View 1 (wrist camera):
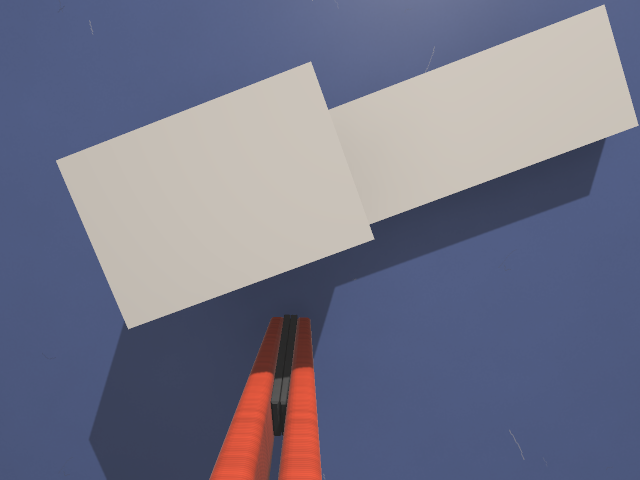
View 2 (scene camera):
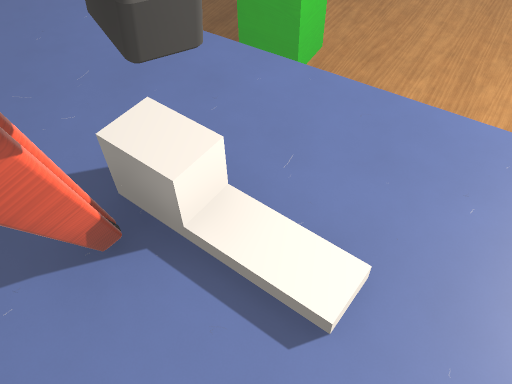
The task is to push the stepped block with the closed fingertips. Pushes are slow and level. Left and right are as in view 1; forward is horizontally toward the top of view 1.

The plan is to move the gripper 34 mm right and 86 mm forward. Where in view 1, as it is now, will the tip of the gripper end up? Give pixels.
(392, 72)

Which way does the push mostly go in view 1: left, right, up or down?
up

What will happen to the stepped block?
It slides, and turns counterclockwise by about 25° (seen from above).
